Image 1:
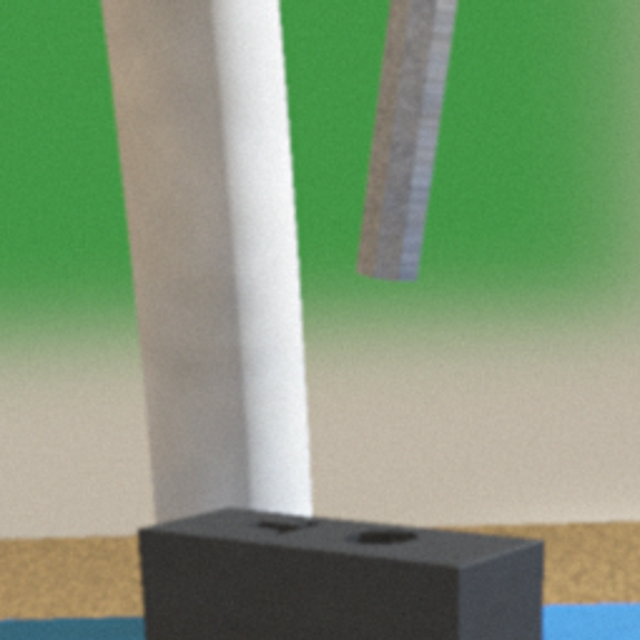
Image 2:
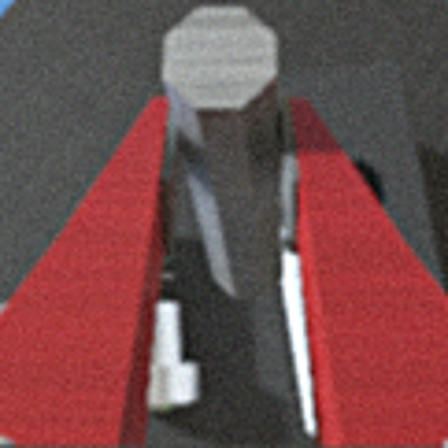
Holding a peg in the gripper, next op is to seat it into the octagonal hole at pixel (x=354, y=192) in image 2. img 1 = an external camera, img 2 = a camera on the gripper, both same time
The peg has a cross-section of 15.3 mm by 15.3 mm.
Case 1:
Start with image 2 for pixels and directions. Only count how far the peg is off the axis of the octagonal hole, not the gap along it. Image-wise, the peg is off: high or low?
Low
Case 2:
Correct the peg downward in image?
No
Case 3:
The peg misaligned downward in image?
Yes
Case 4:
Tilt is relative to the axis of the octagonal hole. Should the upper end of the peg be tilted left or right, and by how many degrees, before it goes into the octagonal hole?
Right, 2 degrees
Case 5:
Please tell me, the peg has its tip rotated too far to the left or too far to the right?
Too far to the right.
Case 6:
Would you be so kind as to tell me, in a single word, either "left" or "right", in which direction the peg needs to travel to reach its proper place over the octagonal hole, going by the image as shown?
right
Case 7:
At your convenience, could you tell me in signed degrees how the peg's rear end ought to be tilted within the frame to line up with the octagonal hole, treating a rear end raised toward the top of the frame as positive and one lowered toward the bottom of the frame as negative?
-12°
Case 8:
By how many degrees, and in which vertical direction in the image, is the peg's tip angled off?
12° down
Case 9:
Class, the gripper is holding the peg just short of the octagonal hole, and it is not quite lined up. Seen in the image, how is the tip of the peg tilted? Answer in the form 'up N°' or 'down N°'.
down 12°
